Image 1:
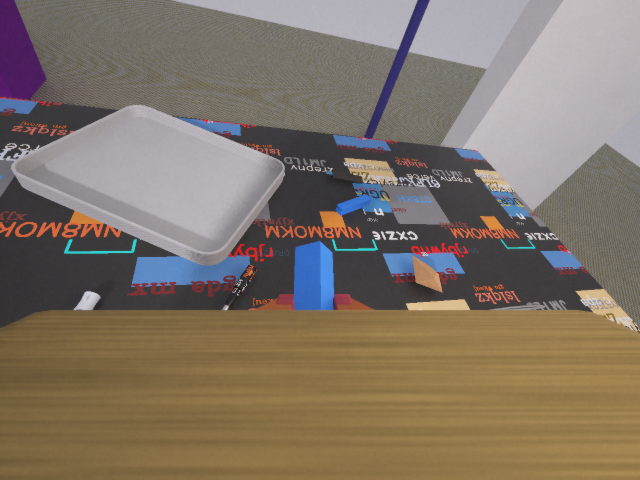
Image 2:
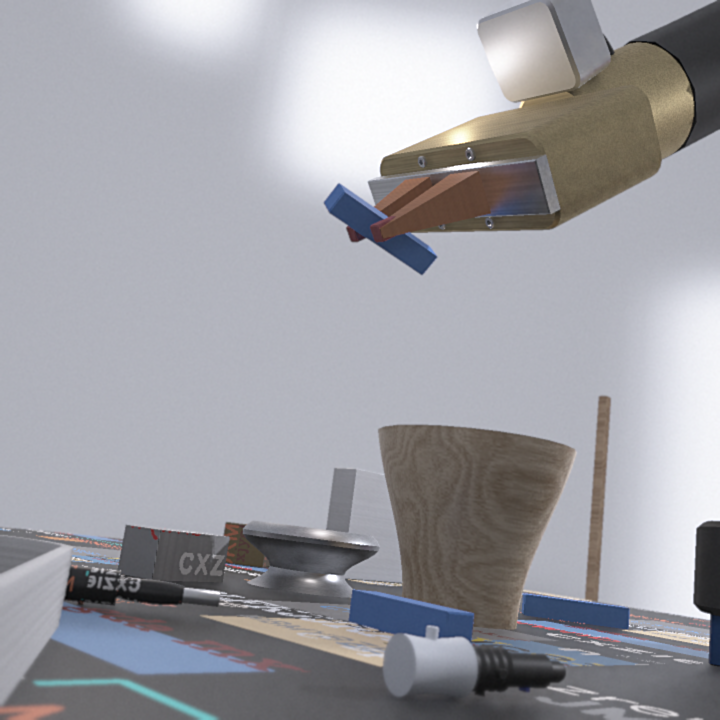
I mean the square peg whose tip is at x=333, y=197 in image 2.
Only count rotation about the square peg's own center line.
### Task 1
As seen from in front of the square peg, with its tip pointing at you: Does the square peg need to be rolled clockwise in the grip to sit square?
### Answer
no

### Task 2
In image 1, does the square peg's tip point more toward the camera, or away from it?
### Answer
away

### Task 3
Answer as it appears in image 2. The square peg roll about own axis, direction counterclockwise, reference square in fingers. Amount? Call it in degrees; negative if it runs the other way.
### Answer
-28

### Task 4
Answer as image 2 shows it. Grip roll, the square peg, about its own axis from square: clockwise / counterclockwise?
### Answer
clockwise
